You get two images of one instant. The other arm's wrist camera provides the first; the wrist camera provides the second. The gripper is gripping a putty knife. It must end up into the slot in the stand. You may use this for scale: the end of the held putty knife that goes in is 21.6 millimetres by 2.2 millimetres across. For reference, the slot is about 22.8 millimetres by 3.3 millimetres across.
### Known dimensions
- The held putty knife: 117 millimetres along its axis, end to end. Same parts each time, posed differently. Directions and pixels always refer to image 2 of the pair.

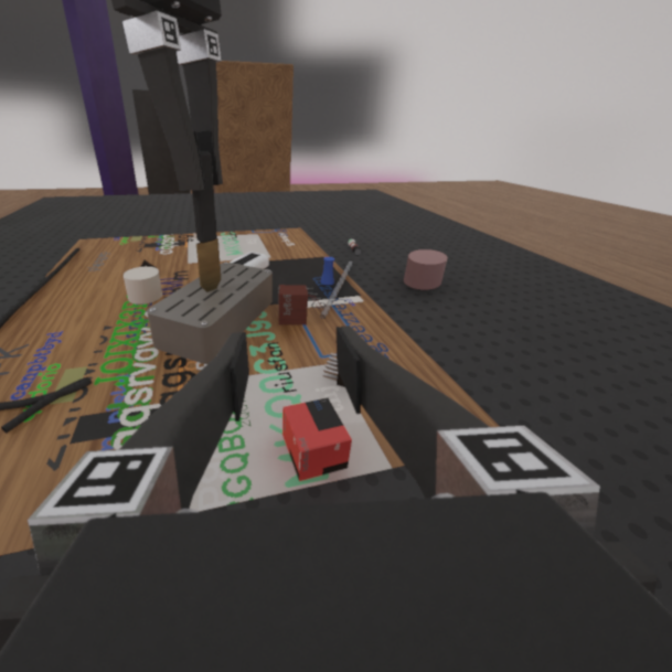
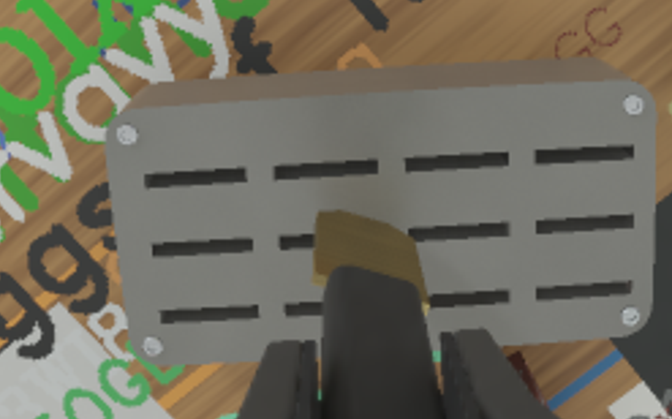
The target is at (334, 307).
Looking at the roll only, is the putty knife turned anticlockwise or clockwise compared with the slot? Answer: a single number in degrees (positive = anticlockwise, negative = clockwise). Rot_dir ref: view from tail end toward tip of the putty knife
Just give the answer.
-20.3
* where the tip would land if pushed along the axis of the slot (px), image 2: (363, 218)

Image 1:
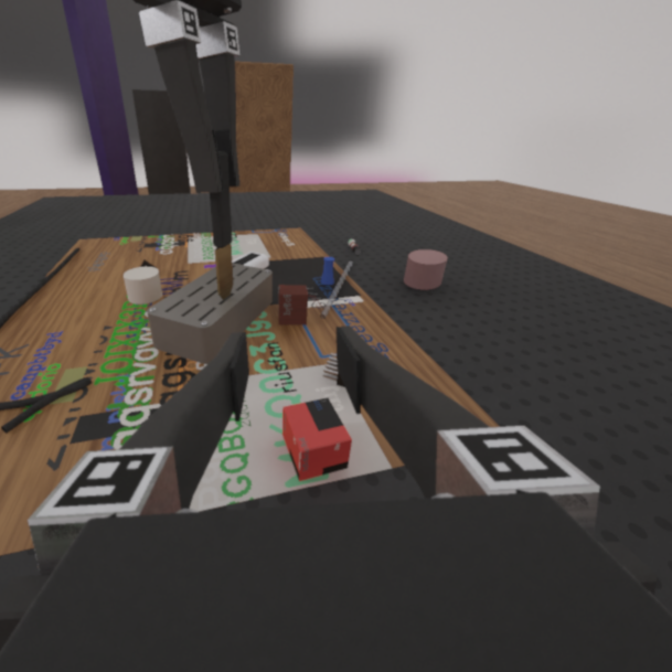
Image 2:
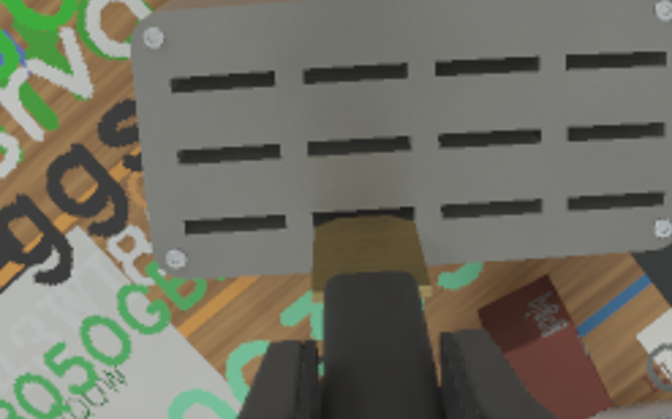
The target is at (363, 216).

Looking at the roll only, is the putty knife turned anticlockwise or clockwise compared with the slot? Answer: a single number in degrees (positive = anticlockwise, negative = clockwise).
0.0
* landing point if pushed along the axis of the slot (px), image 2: (363, 216)

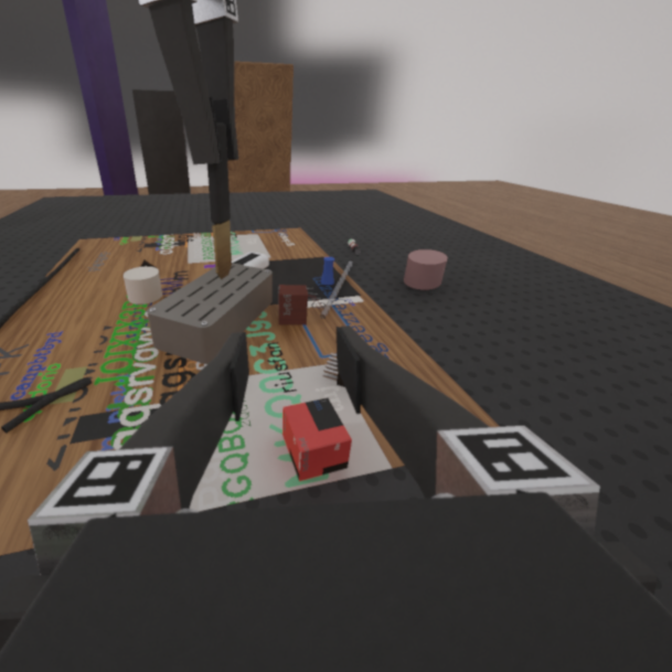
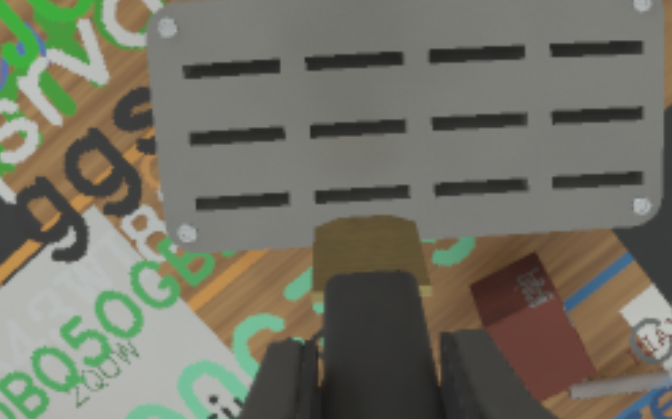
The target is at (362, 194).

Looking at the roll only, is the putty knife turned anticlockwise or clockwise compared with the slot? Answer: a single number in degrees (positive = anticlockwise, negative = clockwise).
0.0
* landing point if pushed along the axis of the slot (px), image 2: (361, 193)

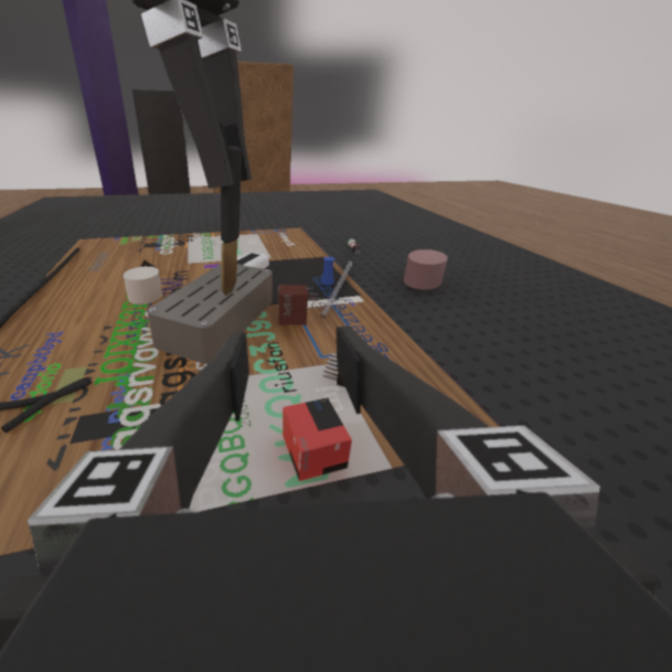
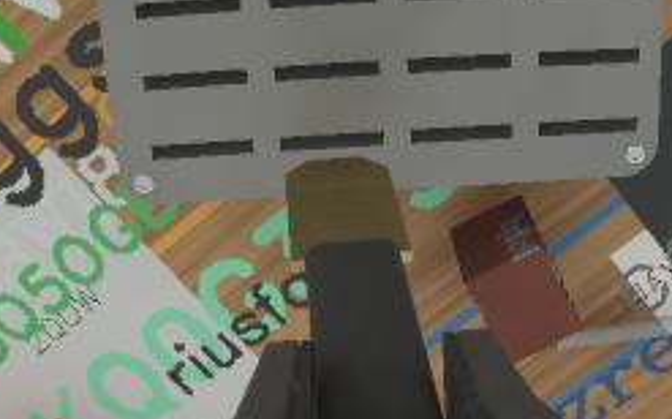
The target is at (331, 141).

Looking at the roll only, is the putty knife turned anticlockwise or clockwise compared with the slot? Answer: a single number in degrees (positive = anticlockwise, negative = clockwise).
0.0
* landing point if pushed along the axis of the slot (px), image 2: (333, 152)
